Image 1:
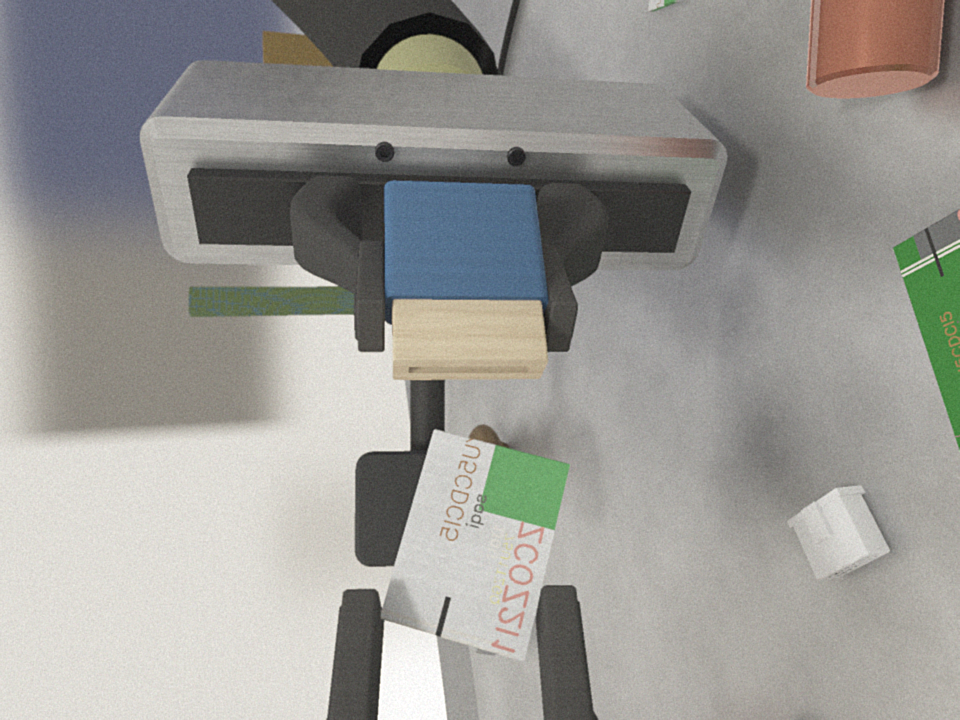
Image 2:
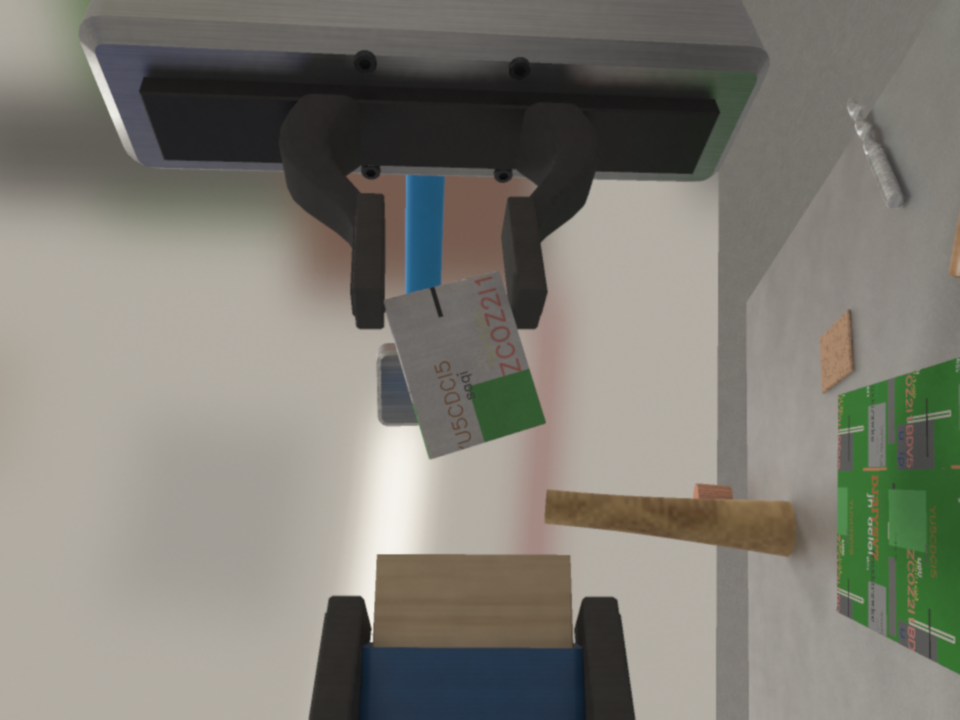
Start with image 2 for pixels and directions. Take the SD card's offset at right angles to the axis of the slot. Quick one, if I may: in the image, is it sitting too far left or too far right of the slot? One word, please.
right

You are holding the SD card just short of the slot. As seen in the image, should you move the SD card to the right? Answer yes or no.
No

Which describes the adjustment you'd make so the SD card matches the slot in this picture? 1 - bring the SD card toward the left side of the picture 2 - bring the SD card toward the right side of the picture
1

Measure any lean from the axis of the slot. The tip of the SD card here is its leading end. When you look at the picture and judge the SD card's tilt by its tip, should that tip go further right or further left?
The tip should go further left.

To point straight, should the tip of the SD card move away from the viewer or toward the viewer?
toward

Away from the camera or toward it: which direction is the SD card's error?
Away from the camera.

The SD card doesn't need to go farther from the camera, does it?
No, it doesn't.
